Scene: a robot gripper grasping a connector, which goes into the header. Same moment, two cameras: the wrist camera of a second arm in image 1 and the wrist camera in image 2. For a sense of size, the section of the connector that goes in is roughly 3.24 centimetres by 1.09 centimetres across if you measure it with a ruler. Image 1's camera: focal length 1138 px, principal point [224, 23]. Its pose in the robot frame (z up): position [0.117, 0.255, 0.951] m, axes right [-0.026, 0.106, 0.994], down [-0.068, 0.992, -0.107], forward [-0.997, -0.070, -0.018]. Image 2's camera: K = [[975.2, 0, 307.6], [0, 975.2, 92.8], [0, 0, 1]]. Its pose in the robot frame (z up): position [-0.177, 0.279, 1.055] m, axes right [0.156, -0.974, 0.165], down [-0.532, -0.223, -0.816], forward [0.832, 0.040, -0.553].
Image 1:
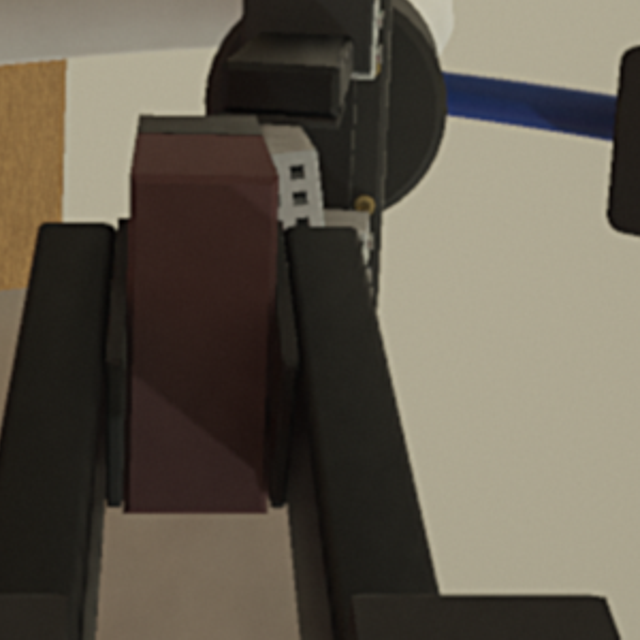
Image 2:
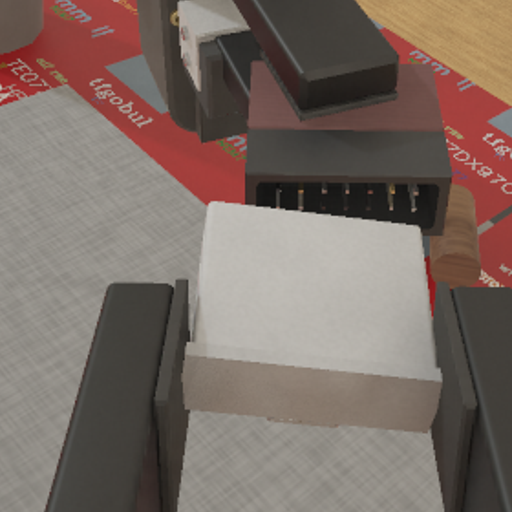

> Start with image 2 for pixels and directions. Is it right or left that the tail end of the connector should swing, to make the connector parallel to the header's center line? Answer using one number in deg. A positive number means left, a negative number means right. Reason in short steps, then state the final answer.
Leading end at [310, 237]
20 mm back along its center line: [310, 343]
If it were straight, that would be at [311, 343]
The difference has a component of 1.0 px left
At about 7.31 px/mm, that's 1.0 / 7.31 = 0.1 mm
Its tail end leans asin(0.1 / 20) = 0° that way
Final answer: 0
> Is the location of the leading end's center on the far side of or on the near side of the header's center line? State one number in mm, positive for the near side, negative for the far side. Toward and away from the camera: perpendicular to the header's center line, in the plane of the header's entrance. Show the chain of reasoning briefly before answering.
Image 2: leading end at [310, 237], header at [346, 206]
Image 1: leading end at [292, 252], header at [193, 250]
Let g be the gap along the axis, d the offset away from image 2's camera, and s the offset to the right in image 2
s ≈ -6.3 mm
In image 2 it looks 4.5 mm out along the axis: 0.69 g + 0.72 d + 0.02 s = 4.5
In image 1 it looks 15.5 mm across the axis (right is positive): -0.99 d + 0.16 s = 15.5
Solving: g = 24.1 mm, d = -16.7 mm
Final answer: 16.7
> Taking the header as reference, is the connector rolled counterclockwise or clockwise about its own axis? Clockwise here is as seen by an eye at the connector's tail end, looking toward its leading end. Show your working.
Across its leading end, its midline runs from [204, 224] to [413, 249]
Matched to the header, that would run from [204, 235] to [415, 239]
So it's rolled about 8° clockwise
Final answer: Clockwise
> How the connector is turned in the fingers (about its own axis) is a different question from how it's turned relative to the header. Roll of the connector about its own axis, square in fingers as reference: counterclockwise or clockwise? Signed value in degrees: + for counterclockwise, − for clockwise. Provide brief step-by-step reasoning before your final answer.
Across its leading end, its midline runs from [204, 224] to [413, 249]
Square in the fingers, that would run from [204, 235] to [415, 239]
So it's rolled about 8° clockwise
Final answer: -8
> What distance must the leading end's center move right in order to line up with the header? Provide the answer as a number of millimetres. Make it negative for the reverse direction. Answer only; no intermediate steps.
6.3
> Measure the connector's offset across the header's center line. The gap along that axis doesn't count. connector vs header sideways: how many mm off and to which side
6.3 mm, left
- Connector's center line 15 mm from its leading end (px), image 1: [283, 226]
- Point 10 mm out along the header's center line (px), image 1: [192, 229]
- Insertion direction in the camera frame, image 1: [0.05, 0.10, -0.99]
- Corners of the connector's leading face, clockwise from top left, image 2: [208, 199], [421, 224], [405, 273], [201, 249]
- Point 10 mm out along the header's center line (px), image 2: [349, 246]
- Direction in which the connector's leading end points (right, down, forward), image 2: [0.00, -0.61, 0.79]
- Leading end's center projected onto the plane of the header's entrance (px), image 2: [308, 137]
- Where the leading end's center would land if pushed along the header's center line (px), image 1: [310, 304]
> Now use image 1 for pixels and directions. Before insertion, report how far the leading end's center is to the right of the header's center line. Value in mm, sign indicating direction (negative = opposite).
14.0
